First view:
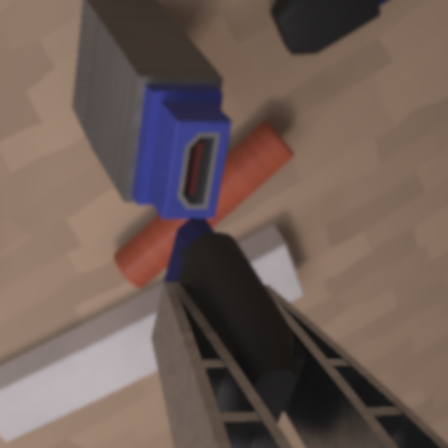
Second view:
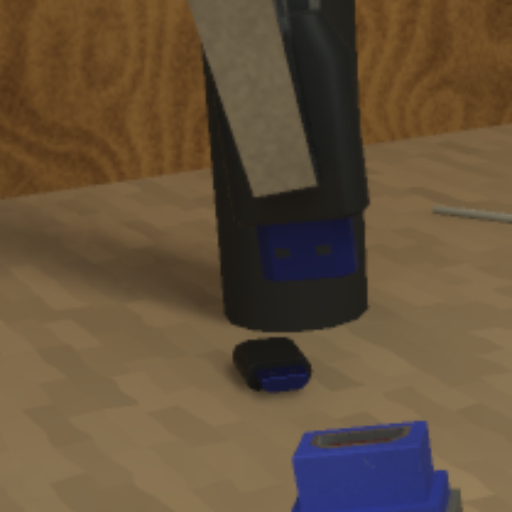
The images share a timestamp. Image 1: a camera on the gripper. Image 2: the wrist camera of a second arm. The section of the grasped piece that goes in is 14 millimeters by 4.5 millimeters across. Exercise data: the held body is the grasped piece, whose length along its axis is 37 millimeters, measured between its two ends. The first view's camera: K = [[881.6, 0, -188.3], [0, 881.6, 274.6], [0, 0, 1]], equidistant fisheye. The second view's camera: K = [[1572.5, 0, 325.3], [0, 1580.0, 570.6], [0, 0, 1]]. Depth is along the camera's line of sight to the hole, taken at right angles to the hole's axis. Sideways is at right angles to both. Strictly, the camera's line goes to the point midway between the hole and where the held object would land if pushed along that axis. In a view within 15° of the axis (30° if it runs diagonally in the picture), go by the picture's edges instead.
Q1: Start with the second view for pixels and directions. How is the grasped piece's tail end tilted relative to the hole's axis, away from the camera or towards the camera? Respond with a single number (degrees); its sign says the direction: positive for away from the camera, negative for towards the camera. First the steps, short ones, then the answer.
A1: If it were straight, the grasped piece would be seen about 76° from end-on
It's seen about 75° from end-on
Its tail end leans 76 - 75 = 1° towards the camera, so its tip points away from the camera
=> -1
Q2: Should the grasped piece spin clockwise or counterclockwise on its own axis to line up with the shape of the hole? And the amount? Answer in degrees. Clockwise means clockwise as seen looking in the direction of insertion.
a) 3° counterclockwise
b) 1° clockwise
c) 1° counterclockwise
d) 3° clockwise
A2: a
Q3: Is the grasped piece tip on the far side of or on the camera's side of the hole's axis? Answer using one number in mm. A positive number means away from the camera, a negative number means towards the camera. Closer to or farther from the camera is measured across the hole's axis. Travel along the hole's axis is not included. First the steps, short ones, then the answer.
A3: The second view: tip at [310, 275], hole at [359, 438]
The first view: tip at [182, 254], hole at [197, 171]
Let g be the gap along the axis, d the offset away from the second view's camera, and s the offset to the right in the second view
s ≈ -3.5 mm
In the second view it looks 24.7 mm out along the axis: 0.94 g + 0.34 d = 24.7
In the first view it looks -10.1 mm across the axis (right is positive): 0.85 d - 0.53 s = -10.1
Solving: g = 31.4 mm, d = -14.1 mm
=> -14.1
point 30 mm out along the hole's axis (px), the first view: [258, 251]
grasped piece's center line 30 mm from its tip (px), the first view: [247, 377]
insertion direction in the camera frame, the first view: [0.02, -0.53, 0.84]
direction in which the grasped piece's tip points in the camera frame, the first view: [0.04, -0.56, 0.83]
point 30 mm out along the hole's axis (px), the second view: [331, 258]
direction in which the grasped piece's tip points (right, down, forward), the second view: [0.13, 0.89, 0.43]
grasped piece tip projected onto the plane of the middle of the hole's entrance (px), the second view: [342, 472]
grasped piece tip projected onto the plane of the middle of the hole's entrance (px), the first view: [127, 168]
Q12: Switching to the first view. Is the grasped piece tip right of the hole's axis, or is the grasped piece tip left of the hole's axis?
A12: left
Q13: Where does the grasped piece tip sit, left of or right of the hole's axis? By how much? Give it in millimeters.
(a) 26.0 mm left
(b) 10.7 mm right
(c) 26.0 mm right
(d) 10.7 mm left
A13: d
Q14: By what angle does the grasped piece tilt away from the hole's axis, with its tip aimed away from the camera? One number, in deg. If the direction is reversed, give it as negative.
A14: -1
